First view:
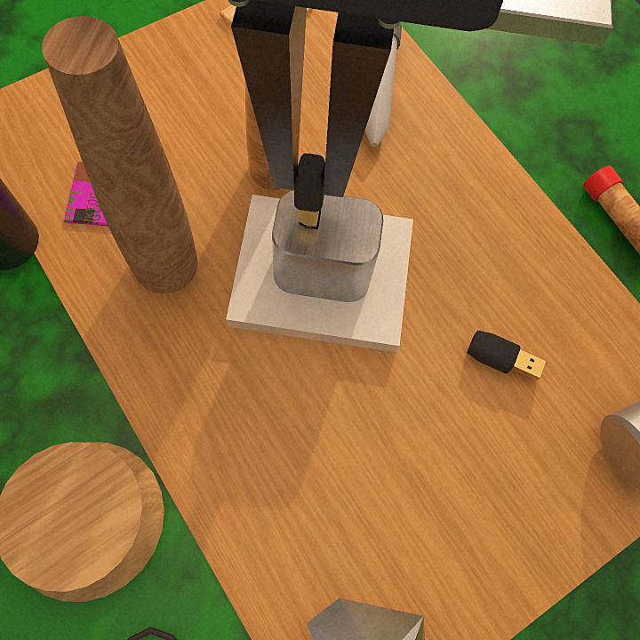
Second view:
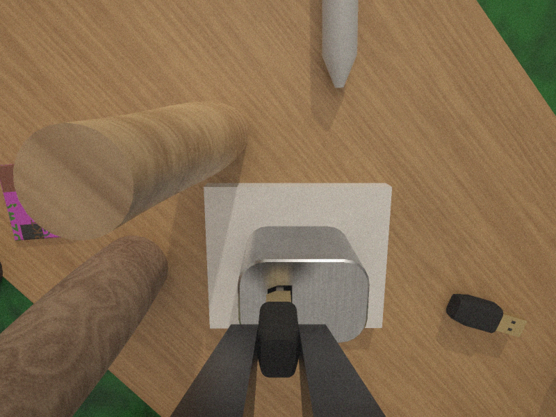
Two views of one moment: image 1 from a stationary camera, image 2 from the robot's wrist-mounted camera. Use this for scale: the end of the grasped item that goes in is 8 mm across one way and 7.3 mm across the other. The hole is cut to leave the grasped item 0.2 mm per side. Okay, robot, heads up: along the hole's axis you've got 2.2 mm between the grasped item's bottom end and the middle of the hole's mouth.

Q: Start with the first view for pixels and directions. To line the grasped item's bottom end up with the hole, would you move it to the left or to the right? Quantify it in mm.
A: 1 mm right
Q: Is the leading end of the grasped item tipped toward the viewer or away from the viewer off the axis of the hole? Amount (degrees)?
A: 3 degrees toward
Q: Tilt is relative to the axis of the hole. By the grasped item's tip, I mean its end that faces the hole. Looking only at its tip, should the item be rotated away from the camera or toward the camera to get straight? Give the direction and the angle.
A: Away from the camera, 3°
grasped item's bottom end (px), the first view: (308, 216)
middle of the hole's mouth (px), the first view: (309, 218)
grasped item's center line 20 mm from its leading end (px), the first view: (310, 184)
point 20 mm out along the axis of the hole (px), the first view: (311, 189)
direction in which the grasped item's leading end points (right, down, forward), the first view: [-0.06, 0.41, 0.91]
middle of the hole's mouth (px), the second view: (279, 297)
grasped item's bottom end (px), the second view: (278, 302)
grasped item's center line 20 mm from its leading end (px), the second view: (278, 335)
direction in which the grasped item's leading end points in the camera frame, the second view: [0.00, -0.18, 0.98]
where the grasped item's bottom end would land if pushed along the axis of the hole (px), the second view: (278, 299)
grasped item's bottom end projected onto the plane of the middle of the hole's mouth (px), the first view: (308, 219)
